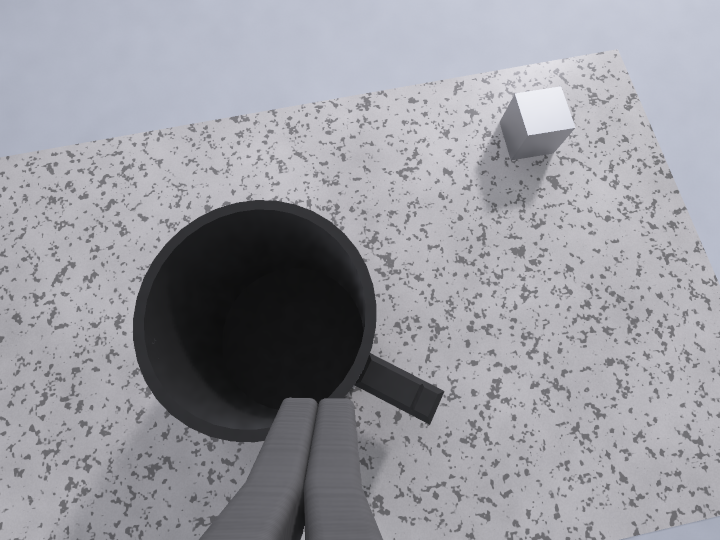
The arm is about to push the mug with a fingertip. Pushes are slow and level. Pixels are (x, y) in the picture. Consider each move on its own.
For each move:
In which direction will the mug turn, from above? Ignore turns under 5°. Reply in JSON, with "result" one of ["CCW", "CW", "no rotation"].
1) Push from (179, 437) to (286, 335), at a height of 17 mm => {"result": "CW"}
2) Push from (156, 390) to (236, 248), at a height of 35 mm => {"result": "CW"}
